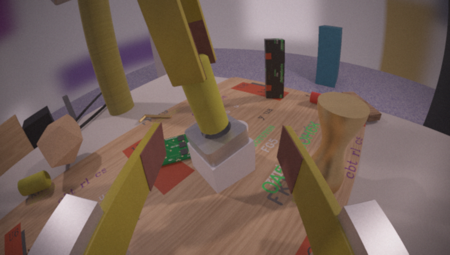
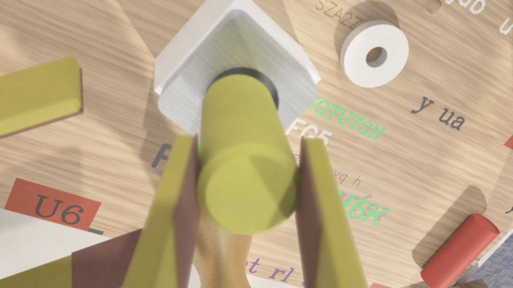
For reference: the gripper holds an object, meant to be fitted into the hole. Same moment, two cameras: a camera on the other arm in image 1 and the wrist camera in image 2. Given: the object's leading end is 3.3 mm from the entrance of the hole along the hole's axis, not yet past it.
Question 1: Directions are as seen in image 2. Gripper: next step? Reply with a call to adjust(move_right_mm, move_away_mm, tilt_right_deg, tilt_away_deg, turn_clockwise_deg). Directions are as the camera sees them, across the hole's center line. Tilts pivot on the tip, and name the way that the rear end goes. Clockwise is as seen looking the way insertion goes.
adjust(1.5, -0.2, -3, 2, 0)
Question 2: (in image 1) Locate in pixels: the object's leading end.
(214, 126)
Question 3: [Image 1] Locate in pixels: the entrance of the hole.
(215, 128)
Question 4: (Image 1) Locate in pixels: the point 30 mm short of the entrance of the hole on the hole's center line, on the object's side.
(205, 98)
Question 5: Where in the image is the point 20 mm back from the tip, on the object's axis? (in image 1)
(207, 106)
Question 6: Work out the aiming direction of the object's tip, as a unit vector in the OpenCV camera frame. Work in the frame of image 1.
[0.26, 0.78, 0.57]
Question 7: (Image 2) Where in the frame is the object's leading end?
(237, 107)
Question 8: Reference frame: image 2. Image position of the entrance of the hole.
(241, 103)
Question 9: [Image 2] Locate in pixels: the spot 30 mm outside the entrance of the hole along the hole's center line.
(243, 141)
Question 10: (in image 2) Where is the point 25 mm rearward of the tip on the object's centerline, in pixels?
(242, 136)
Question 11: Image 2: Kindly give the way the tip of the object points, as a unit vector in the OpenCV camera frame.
[-0.09, -0.41, 0.91]
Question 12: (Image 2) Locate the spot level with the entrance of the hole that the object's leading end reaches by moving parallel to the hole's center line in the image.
(237, 104)
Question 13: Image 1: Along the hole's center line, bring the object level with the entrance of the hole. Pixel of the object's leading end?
(215, 129)
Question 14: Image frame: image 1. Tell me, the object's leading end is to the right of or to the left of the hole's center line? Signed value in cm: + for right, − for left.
-0.04
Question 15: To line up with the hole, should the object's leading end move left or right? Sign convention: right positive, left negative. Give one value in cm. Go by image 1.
0.04
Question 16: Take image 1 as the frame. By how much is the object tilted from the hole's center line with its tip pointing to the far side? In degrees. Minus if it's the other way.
-3
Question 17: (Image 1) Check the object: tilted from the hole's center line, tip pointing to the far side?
No
